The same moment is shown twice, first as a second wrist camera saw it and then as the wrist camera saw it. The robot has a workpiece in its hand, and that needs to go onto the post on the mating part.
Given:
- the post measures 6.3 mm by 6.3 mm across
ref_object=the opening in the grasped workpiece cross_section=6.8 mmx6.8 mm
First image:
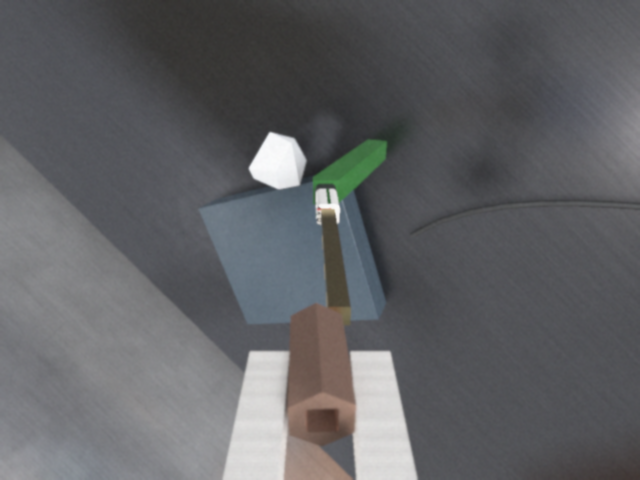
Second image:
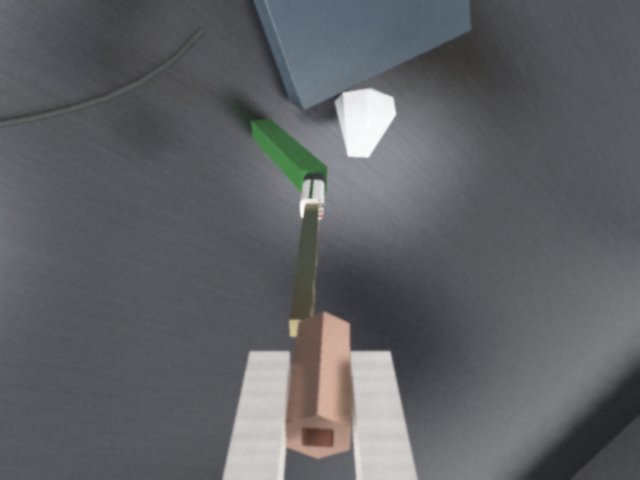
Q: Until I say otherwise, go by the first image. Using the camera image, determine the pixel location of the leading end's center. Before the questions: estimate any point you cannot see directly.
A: (316, 326)
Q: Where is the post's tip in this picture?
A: (339, 316)
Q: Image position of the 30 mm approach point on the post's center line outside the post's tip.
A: (349, 405)
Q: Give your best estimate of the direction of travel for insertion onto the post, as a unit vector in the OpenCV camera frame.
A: [-0.02, -0.44, 0.90]
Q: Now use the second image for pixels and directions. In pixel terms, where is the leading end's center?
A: (323, 332)
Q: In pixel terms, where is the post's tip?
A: (301, 328)
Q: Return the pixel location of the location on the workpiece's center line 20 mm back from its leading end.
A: (320, 395)
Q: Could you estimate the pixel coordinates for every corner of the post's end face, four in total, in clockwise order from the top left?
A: (289, 319), (312, 320), (312, 336), (290, 336)
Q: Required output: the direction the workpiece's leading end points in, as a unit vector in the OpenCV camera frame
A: [0.05, -0.53, 0.85]
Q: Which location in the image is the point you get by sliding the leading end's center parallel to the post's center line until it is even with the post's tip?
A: (323, 325)
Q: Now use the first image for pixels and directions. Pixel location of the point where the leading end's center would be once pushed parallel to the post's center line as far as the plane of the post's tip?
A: (316, 320)
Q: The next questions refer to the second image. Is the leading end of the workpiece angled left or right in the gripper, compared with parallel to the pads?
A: right
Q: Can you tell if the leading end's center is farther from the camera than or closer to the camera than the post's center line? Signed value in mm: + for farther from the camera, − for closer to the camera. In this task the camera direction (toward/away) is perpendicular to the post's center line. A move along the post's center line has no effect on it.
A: -1.5
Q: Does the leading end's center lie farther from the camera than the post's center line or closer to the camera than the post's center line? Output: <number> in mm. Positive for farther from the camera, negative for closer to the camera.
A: -1.5
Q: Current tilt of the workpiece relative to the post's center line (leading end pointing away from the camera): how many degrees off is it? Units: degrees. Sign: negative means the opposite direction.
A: 0
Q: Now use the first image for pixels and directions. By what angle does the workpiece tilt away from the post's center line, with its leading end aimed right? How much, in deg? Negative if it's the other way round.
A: -1
